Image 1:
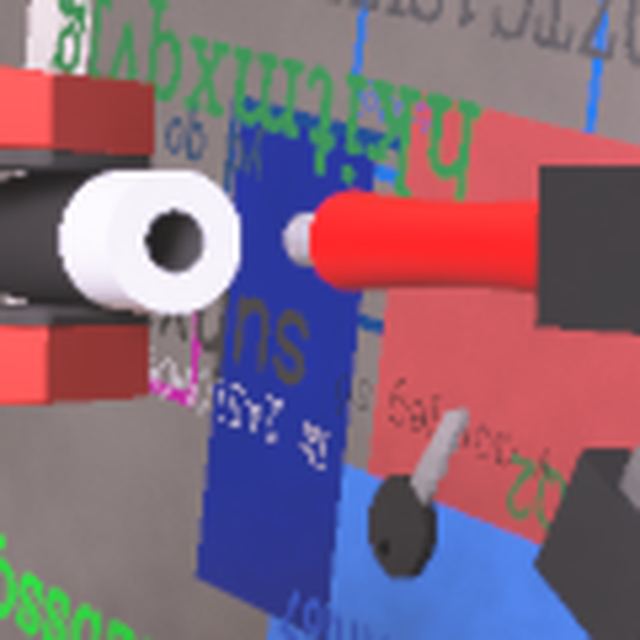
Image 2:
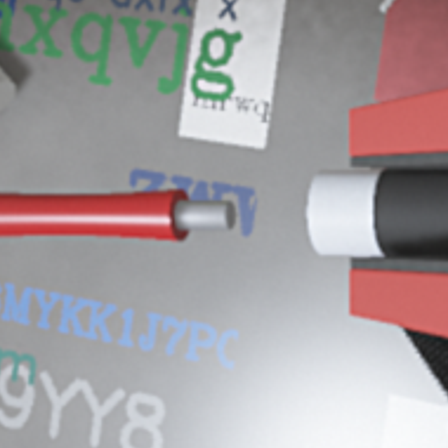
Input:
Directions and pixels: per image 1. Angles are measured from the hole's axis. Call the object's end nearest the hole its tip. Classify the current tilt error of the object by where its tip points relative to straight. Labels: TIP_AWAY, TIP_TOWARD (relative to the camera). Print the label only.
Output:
TIP_AWAY
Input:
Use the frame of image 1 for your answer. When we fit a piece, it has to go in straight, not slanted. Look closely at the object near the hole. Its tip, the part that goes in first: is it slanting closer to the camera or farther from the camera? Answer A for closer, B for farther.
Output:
B
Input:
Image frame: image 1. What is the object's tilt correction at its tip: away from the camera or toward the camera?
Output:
The tip needs 2° toward the camera.
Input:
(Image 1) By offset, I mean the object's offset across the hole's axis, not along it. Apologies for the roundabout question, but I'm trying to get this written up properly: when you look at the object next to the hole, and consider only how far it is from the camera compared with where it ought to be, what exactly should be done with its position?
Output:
Move it closer to the camera
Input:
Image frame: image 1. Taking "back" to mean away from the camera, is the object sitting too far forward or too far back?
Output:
too far back
